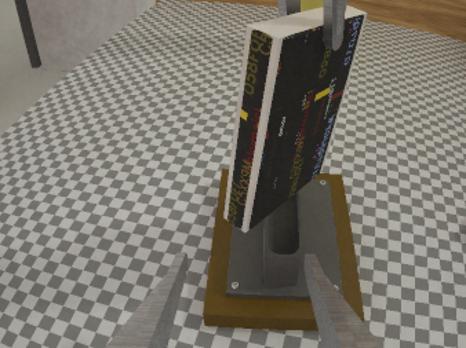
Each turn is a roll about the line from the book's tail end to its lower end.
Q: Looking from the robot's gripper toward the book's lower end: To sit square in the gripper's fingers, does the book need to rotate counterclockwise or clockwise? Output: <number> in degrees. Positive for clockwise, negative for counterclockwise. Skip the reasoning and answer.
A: -1
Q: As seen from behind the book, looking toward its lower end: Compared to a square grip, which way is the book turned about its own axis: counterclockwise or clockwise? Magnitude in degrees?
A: Clockwise, 1°
